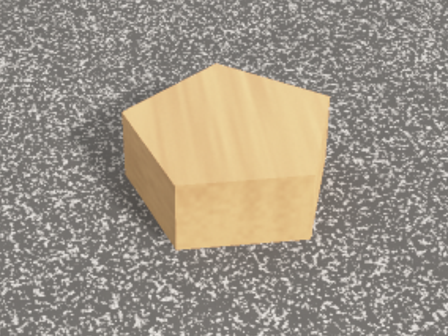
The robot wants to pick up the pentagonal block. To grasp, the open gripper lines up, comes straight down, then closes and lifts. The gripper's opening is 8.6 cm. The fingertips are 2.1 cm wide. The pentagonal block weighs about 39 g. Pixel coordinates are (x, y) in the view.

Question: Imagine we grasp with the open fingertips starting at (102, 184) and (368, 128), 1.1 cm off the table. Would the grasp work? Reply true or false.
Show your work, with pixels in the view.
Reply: Way in: clear.
The fingers overlap it by 1.2 cm from their tips.
Width at the pads: 6.1 cm
Once gripped, the pads press on it head-on.
Weight: about 39 g
Center of mass: (230, 155), 0.2 cm horizontally from the middle of where it's gripped
The pads can hold that.
Answer: true
